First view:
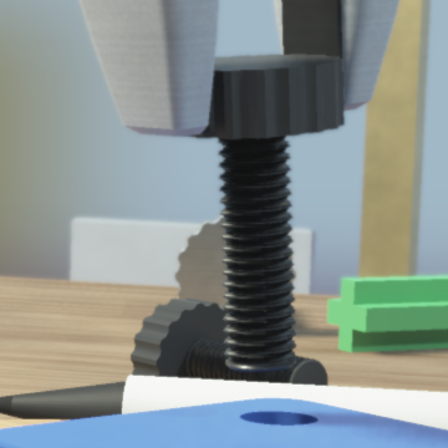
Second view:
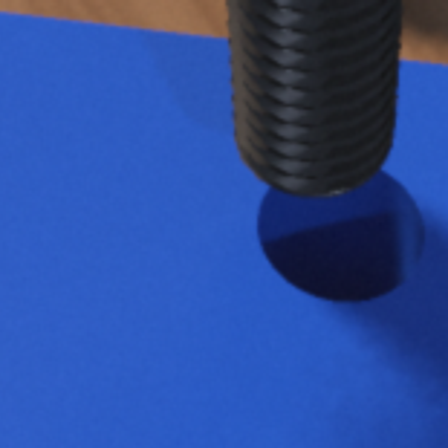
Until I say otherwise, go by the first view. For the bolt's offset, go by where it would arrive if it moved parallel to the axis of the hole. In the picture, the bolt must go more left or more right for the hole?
More right
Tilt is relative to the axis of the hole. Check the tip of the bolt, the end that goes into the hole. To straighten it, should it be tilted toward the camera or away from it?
Toward the camera
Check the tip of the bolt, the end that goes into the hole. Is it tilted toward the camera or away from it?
Away from it
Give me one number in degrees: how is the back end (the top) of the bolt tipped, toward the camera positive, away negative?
+5°
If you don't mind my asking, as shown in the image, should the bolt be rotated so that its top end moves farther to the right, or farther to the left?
Its top end should move 4° farther to the right.
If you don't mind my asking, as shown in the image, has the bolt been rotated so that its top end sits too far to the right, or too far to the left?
Its top end sits 4° too far to the left.
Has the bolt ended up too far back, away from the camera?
No
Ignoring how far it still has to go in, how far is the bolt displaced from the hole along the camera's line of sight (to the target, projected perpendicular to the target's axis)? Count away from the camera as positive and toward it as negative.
-1.0 mm
